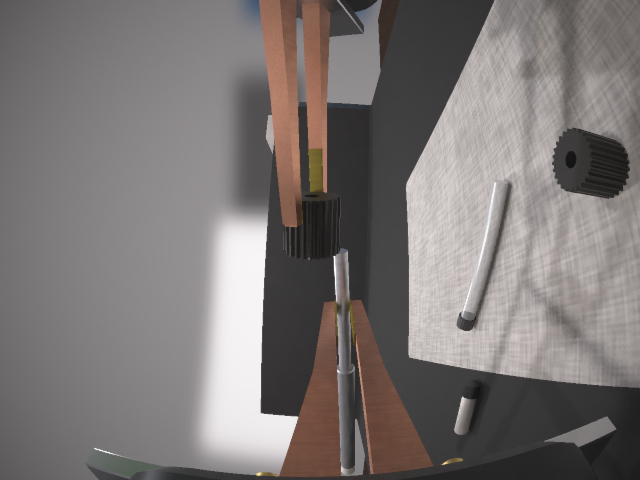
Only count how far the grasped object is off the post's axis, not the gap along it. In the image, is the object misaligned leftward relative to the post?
Yes
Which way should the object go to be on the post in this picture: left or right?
right
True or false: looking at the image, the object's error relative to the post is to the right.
False
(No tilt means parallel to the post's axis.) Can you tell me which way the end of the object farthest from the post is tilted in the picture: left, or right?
Right
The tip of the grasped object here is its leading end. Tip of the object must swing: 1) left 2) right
2
